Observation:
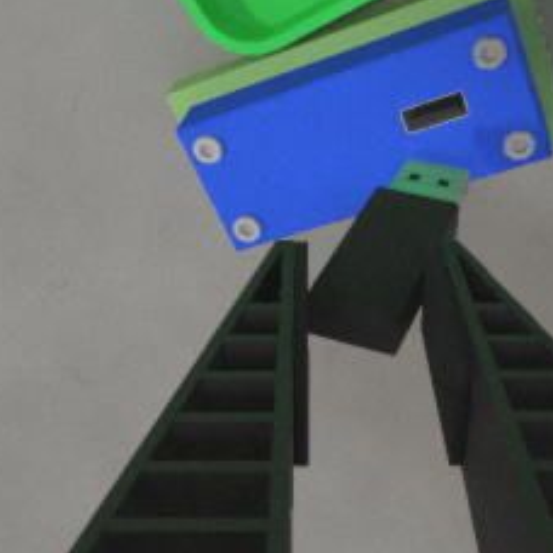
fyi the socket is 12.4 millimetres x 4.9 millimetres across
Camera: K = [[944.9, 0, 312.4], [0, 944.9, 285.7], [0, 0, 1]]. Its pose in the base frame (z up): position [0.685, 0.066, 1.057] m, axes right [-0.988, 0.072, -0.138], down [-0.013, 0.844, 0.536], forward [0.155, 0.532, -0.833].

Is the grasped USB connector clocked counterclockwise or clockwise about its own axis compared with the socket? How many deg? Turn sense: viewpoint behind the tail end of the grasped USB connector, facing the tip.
Clockwise, 23°
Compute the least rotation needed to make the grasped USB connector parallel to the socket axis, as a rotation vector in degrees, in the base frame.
[7, -16, 0]
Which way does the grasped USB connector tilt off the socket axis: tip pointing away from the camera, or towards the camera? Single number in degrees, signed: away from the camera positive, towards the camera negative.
-8
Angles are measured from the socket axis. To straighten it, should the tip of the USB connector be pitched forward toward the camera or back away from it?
The tip should be pitched back away from the camera.
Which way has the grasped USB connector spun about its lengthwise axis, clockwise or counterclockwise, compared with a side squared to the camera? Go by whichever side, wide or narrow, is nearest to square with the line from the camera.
Counterclockwise
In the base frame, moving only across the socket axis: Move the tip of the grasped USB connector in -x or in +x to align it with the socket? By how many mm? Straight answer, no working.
+x, 1 mm
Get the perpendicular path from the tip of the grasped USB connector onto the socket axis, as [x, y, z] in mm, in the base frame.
[1.3, -3.5, 0.0]
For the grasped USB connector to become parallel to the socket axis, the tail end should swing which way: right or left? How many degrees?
Right, 15°
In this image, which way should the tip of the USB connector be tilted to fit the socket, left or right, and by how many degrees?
Left, 15 degrees
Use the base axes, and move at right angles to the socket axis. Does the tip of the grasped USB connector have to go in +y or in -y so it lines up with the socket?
-y
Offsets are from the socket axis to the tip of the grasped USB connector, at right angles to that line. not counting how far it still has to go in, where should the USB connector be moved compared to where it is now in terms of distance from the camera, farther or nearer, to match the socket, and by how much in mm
nearer, 3 mm
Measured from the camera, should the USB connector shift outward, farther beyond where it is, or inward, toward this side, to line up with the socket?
Inward
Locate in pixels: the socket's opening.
(434, 112)
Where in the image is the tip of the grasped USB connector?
(438, 174)
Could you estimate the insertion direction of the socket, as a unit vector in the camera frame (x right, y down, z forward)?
[0.14, -0.54, 0.83]
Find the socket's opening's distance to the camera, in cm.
19.1 cm
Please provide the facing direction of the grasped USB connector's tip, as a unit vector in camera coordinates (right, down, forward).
[0.40, -0.61, 0.69]
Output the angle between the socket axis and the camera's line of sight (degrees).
22°
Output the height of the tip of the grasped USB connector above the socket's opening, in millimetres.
21 mm
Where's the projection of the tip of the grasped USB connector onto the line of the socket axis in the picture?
(430, 156)
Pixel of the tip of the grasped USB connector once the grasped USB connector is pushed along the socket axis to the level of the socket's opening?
(441, 128)
